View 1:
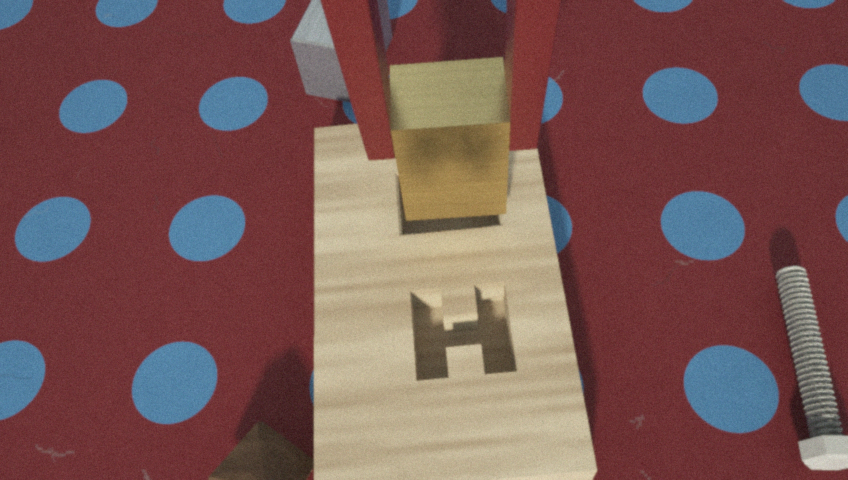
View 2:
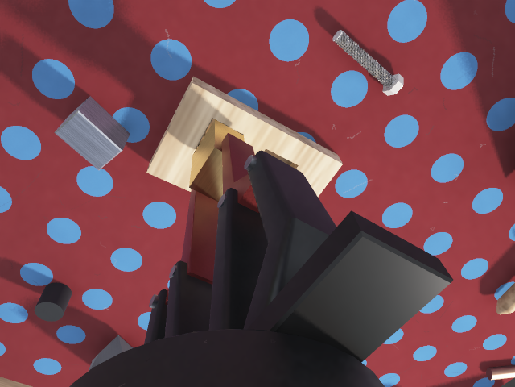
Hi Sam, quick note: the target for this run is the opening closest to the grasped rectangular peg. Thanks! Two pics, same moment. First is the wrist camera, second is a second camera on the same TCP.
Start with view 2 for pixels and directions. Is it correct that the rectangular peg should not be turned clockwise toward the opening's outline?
Yes

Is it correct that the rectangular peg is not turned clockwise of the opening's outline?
No

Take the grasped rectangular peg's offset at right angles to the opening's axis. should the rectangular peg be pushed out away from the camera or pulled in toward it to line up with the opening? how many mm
pushed out away from the camera, 1.5 mm

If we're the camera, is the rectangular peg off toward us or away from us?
toward us

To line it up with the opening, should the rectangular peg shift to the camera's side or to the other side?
the other side
